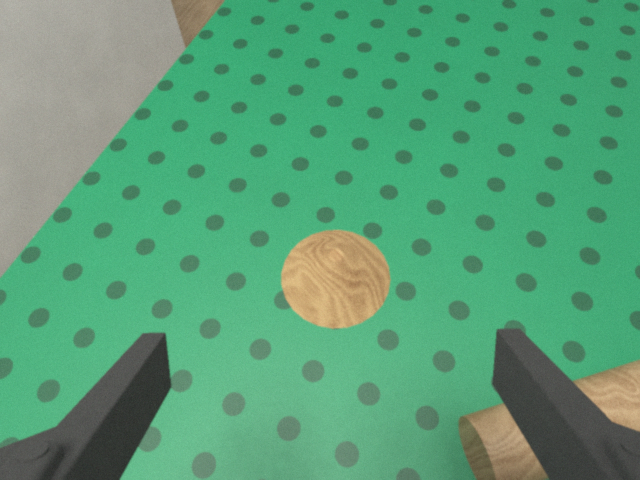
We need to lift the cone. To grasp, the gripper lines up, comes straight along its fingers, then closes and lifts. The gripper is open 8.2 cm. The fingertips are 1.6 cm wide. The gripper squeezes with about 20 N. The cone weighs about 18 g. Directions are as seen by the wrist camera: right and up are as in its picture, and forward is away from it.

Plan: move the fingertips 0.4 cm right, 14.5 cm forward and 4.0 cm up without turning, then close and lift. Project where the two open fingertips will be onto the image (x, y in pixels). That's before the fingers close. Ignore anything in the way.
(256, 222) and (406, 219)

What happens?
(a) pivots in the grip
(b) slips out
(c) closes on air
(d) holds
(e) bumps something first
c

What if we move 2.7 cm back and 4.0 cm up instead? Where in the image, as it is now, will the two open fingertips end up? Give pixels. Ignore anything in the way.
(127, 192) and (542, 185)

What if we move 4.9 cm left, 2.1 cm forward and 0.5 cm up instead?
(25, 324) and (301, 321)
